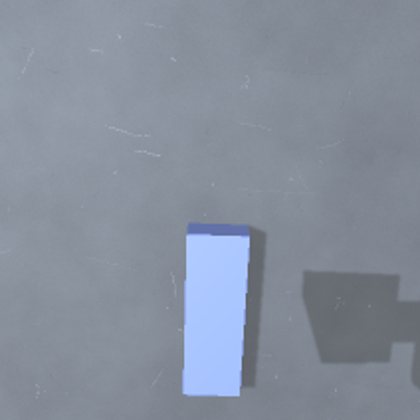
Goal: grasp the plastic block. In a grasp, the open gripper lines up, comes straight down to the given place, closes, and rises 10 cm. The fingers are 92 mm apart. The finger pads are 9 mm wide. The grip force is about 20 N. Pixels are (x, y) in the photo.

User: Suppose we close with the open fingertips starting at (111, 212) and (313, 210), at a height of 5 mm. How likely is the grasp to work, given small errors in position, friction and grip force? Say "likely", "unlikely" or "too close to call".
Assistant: too close to call
